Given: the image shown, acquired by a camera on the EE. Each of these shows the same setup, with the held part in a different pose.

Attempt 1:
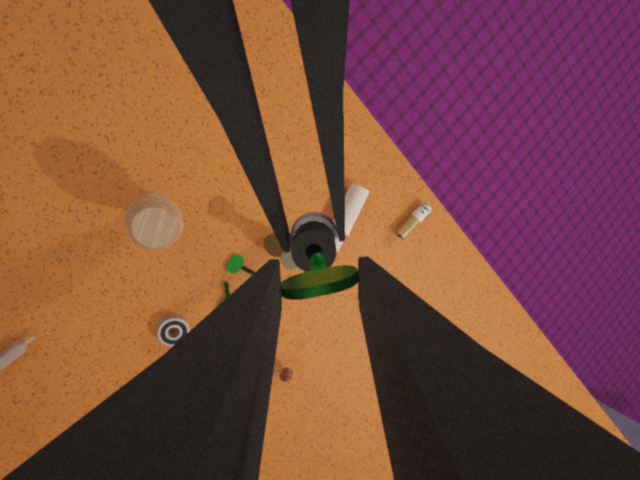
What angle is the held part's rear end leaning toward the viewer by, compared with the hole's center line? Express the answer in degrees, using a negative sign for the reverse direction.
+5

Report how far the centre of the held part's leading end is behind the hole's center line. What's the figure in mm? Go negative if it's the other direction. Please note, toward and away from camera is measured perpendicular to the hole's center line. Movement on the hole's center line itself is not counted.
-0.6

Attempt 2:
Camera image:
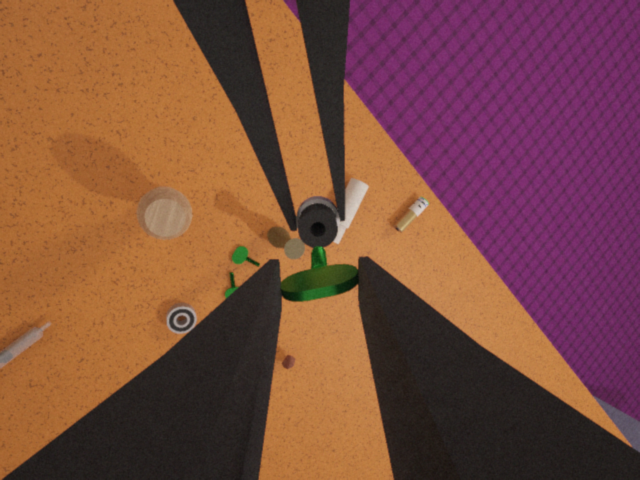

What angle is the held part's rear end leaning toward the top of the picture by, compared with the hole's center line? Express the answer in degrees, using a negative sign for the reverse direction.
0

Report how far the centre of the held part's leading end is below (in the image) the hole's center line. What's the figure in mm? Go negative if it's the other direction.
0.0

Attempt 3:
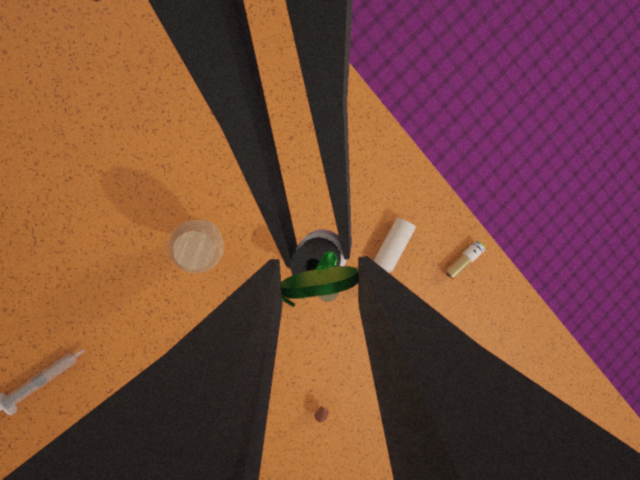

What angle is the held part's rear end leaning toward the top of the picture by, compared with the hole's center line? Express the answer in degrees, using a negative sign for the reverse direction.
-2

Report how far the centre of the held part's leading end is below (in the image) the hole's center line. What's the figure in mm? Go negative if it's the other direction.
-3.9

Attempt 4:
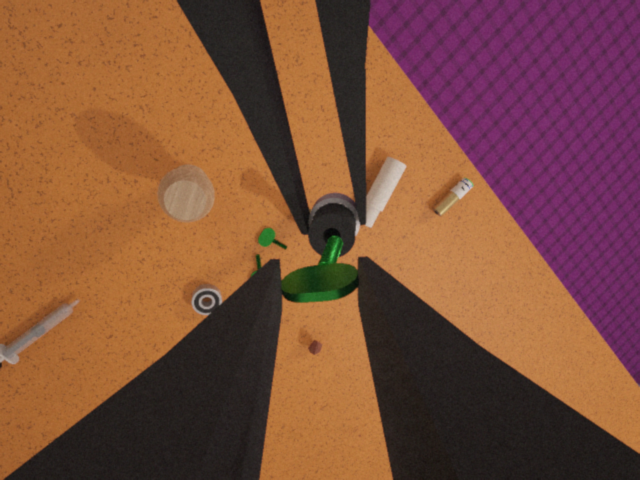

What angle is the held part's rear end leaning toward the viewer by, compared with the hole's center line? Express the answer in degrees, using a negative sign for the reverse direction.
-6

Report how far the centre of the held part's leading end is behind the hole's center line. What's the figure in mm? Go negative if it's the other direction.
-0.4

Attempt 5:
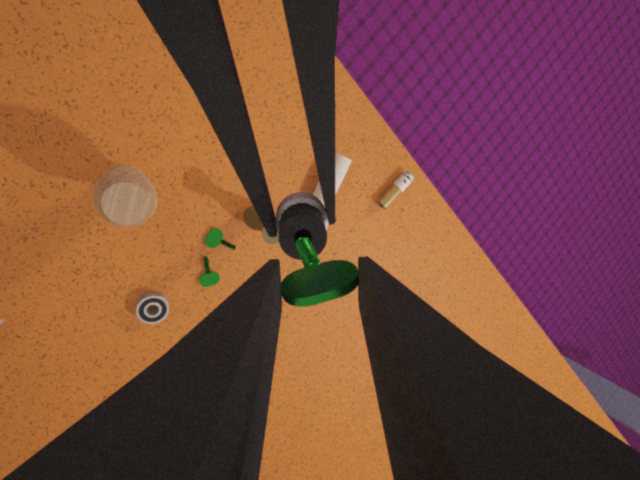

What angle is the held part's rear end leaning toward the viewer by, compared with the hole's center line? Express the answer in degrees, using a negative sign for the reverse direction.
-4

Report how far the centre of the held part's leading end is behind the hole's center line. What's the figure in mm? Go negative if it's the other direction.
+1.2

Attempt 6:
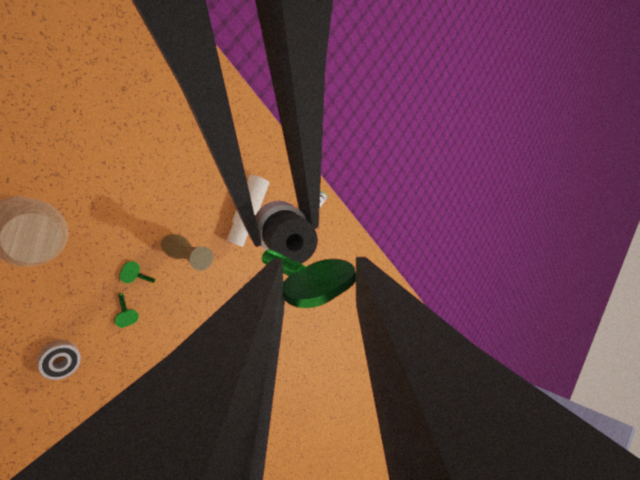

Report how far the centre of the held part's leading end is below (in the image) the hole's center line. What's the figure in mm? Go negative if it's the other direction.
+2.5

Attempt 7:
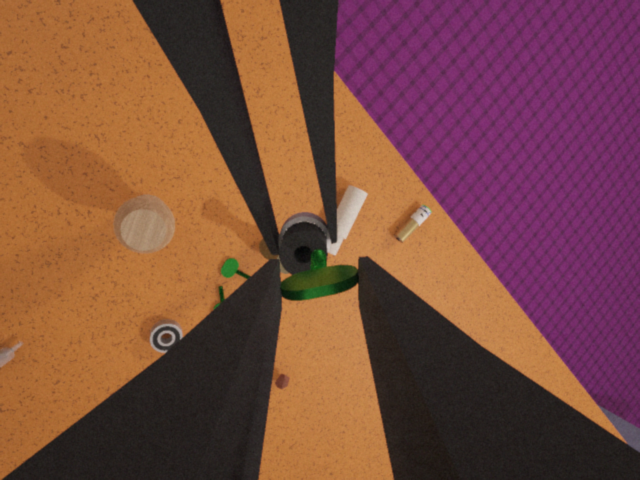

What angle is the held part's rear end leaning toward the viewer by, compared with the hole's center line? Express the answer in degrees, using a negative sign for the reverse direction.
+2

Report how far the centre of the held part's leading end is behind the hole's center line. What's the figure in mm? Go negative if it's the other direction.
+0.3
